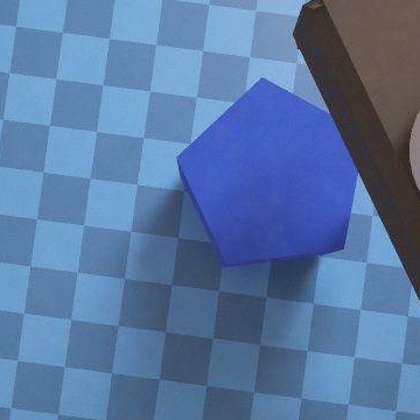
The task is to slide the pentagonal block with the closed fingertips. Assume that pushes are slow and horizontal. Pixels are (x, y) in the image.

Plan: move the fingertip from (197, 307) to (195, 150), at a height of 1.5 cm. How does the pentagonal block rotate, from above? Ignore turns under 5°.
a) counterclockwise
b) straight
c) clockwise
c
